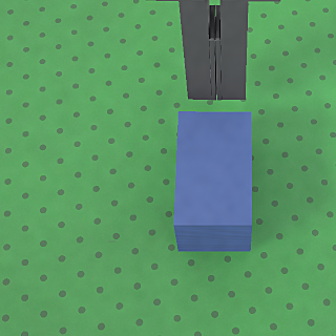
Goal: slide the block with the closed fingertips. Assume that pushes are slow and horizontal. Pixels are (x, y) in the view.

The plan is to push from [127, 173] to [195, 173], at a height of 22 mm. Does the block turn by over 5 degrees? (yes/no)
no
